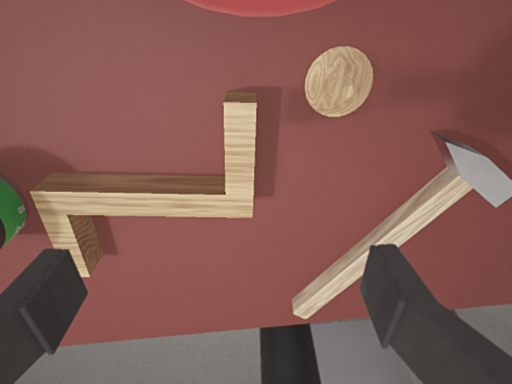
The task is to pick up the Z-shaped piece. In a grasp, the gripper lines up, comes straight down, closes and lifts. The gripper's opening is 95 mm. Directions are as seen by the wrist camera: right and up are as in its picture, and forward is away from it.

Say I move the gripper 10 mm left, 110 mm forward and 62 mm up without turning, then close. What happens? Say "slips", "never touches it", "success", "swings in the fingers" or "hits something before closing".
success

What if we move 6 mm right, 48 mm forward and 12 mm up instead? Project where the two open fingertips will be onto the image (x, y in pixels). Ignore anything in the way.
(148, 221) and (340, 219)
